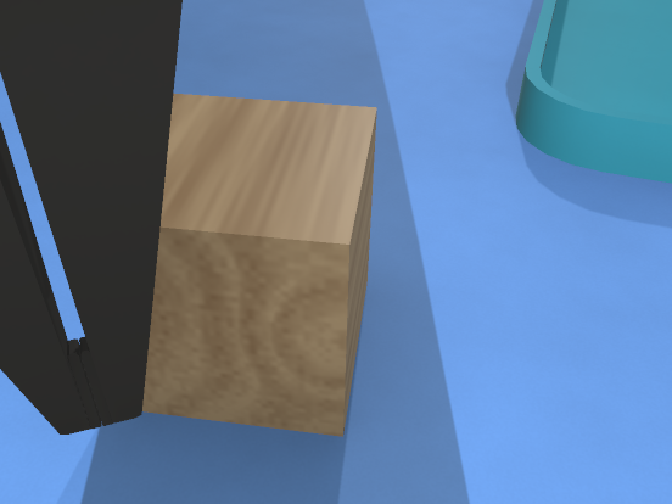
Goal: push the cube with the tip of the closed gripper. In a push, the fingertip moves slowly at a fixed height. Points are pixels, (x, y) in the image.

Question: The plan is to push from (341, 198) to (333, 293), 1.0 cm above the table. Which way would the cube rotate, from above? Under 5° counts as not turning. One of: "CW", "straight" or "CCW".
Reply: CW
